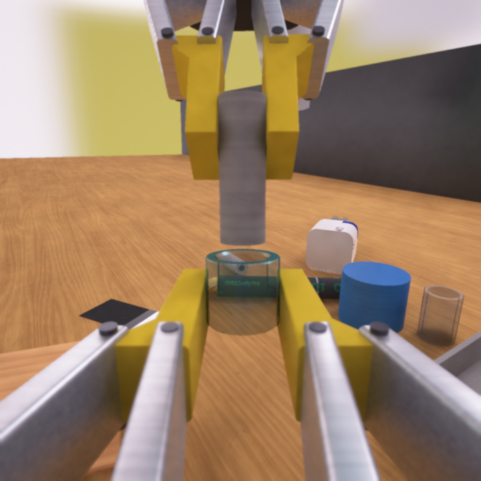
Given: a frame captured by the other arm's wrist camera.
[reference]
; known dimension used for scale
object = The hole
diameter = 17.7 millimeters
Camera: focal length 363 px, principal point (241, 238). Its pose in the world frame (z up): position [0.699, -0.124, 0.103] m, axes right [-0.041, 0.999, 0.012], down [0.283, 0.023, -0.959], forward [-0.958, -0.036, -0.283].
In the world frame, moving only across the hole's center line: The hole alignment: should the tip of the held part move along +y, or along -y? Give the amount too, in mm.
0 mm
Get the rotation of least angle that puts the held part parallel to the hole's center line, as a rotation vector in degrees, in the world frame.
[0, 0, 0]
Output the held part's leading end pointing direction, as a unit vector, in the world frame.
[0.12, 0.02, -0.99]
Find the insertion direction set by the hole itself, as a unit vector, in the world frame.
[0.12, 0.02, -0.99]
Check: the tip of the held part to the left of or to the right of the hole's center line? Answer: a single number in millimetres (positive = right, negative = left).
0
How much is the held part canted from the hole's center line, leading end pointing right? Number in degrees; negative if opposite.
0
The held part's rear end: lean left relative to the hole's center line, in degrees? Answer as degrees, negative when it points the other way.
0
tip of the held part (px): (242, 241)
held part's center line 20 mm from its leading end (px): (242, 184)
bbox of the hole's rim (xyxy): [217, 250, 267, 261]
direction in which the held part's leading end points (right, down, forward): [0.00, 0.99, 0.16]
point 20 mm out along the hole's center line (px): (242, 198)
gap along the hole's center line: 5 mm
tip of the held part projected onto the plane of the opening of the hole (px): (242, 255)
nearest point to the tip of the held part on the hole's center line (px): (242, 241)
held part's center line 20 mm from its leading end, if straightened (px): (242, 184)
